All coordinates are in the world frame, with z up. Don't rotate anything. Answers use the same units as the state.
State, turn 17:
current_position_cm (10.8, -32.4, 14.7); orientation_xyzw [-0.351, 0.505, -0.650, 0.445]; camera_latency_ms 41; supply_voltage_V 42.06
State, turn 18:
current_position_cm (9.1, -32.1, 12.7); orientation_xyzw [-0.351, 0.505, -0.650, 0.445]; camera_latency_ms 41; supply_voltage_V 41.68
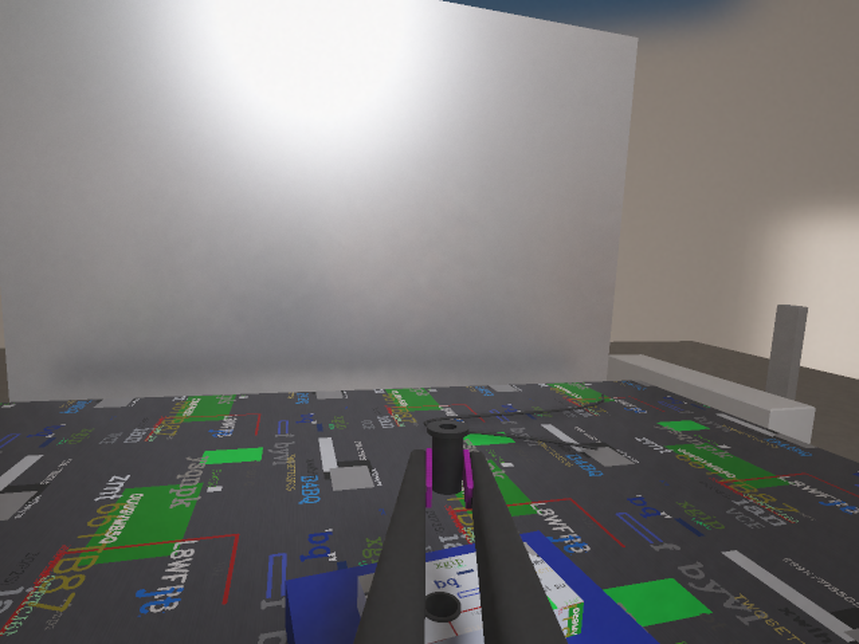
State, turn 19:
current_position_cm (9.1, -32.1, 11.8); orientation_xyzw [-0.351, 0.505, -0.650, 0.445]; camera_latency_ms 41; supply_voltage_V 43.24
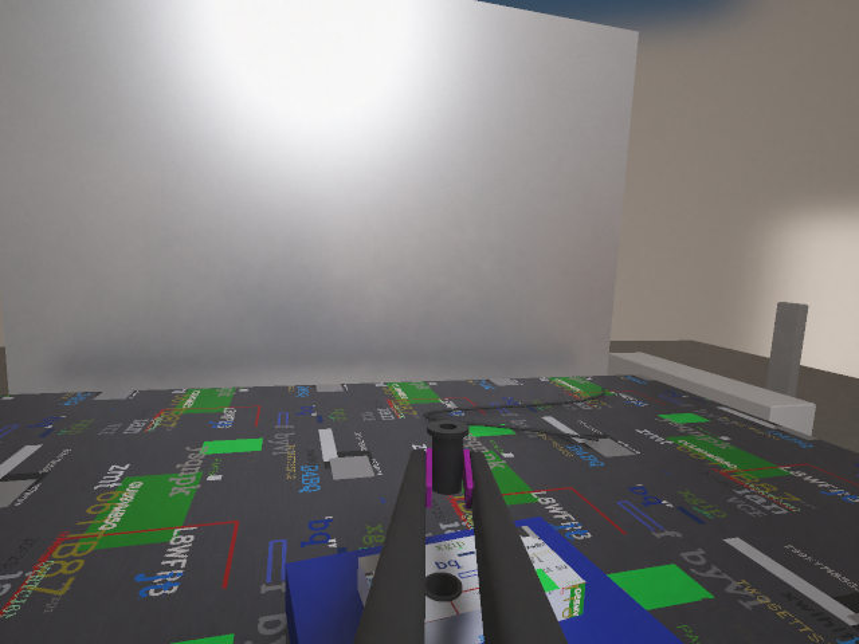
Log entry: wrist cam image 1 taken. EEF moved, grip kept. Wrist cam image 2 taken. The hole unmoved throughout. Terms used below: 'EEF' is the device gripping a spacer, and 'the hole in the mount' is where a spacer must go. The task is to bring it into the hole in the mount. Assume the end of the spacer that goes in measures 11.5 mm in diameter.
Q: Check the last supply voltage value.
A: 43.24 V
